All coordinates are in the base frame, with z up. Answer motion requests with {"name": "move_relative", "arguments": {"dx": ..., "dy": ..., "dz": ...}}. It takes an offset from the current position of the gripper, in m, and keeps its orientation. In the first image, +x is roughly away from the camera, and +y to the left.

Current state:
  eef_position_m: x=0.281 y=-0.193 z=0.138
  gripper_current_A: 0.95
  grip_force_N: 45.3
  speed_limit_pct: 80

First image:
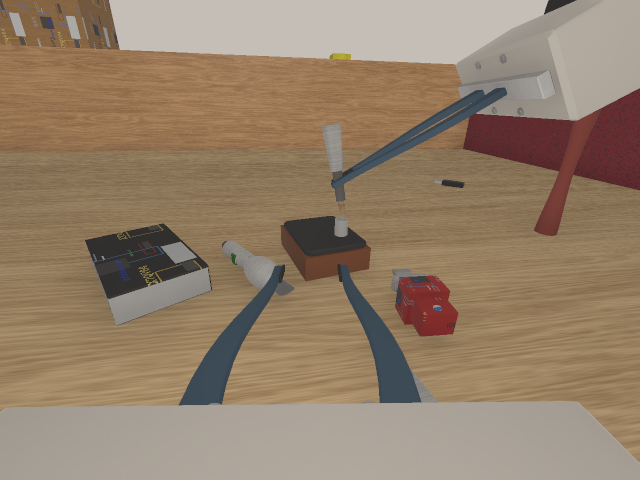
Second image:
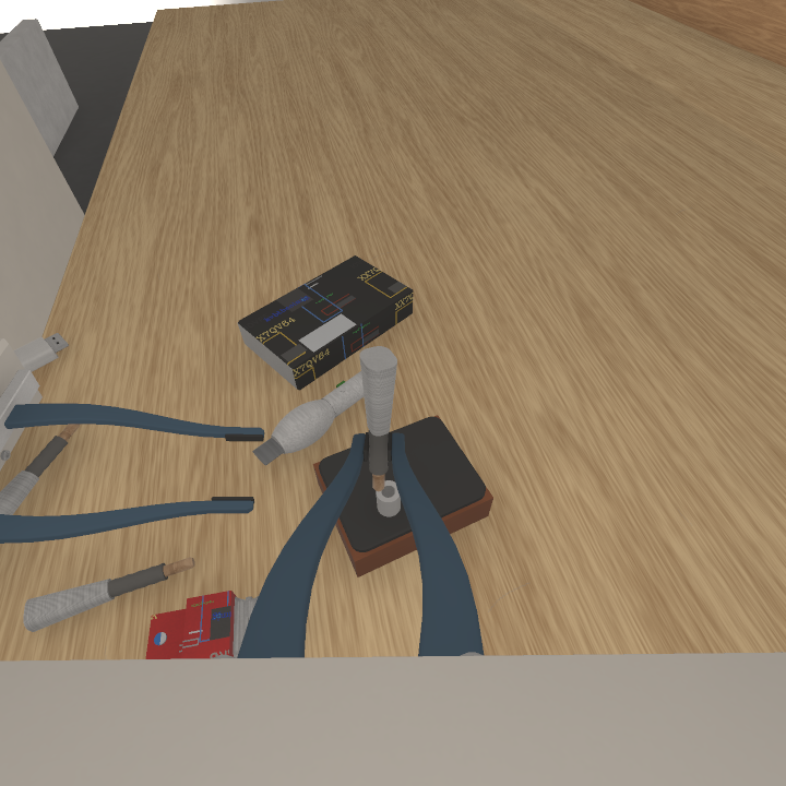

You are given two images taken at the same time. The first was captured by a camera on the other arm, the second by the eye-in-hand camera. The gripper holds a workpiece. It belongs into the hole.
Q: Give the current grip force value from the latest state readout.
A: 45.3 N

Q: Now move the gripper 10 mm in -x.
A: {"name": "move_relative", "arguments": {"dx": -0.010, "dy": 0.000, "dz": 0.000}}
